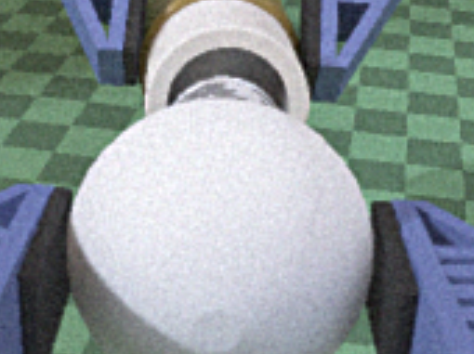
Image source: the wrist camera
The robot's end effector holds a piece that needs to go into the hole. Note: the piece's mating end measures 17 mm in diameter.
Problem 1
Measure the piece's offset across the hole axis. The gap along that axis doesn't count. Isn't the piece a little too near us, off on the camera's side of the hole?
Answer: No

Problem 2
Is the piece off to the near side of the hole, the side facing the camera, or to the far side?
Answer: far
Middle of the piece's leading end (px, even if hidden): (224, 131)
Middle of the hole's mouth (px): (227, 106)
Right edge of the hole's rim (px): (288, 96)
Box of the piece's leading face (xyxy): [170, 79, 279, 181]
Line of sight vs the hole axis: 19°
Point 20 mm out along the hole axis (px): (236, 157)
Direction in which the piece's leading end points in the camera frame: [-0.01, -0.35, 0.94]
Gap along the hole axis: 0.55 cm
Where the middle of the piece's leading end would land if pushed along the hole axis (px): (222, 118)
